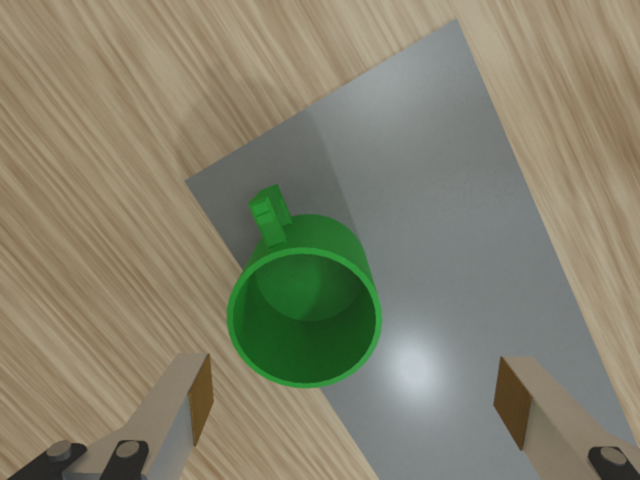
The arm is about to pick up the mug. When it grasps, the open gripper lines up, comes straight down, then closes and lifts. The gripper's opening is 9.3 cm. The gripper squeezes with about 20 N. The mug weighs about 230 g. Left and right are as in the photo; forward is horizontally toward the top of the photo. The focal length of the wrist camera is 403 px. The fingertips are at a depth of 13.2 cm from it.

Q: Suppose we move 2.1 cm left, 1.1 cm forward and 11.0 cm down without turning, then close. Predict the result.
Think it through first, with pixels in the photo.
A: Open fingertips: (226, 247) and (385, 248)
Their height above the table: 6.2 cm
Way in: clear.
The fingers overlap it by 1.9 cm from their tips.
Width at the pads: 6.4 cm
Once gripped, the pads press on it head-on.
Weight: about 230 g
Center of mass: (304, 280), 3.2 cm horizontally from the middle of where it's gripped
The pads can hold that.
Answer: It's held firmly, and lifts cleanly.

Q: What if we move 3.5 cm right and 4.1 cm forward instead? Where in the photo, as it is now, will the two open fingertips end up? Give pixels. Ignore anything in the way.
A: (317, 260) and (631, 262)

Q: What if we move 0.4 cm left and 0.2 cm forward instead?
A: (198, 373) and (483, 376)

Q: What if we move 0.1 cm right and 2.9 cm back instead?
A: (220, 449) and (488, 452)

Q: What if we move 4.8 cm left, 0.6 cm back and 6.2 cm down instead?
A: (148, 308) and (341, 310)

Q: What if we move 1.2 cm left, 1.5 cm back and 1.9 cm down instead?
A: (198, 379) and (440, 382)

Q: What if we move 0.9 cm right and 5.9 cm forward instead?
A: (227, 202) and (553, 204)

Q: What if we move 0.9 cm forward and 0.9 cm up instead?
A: (201, 368) and (512, 372)
